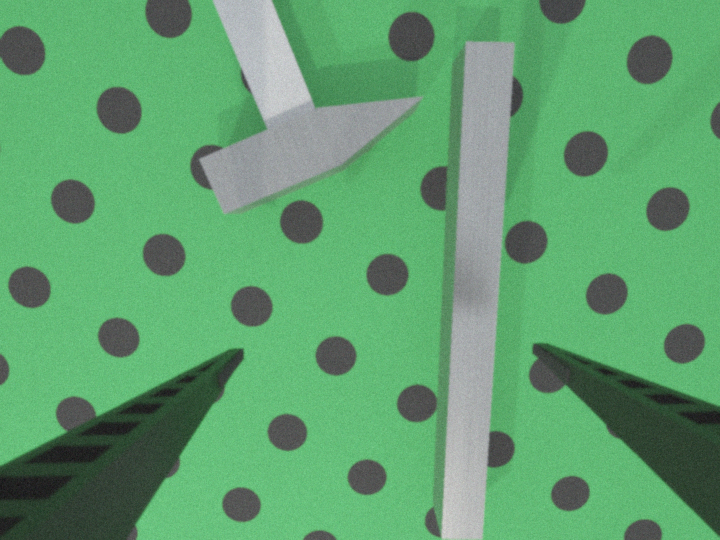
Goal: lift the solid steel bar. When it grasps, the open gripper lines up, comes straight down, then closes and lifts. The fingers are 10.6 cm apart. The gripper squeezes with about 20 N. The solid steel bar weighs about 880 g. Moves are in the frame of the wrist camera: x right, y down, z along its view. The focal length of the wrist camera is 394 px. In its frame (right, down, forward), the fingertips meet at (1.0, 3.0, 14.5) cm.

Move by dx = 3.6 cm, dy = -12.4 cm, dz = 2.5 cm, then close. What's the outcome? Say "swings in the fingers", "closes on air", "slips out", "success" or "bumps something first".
swings in the fingers
